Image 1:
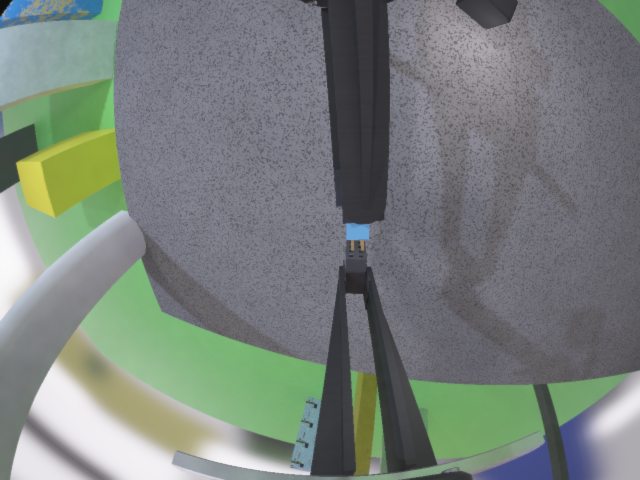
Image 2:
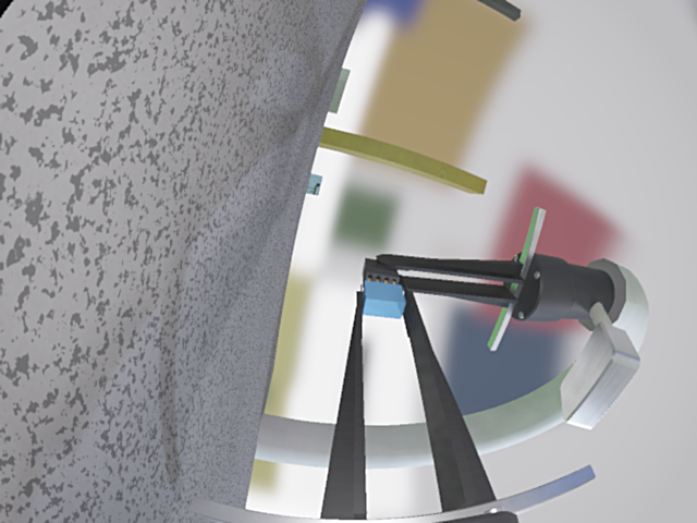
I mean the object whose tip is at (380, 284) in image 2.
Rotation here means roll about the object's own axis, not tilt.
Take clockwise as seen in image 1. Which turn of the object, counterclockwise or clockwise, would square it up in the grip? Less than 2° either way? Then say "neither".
counterclockwise
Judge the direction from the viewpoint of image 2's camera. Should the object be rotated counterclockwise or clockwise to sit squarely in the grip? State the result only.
counterclockwise
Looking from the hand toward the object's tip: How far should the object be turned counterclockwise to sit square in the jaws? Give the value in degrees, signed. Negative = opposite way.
9
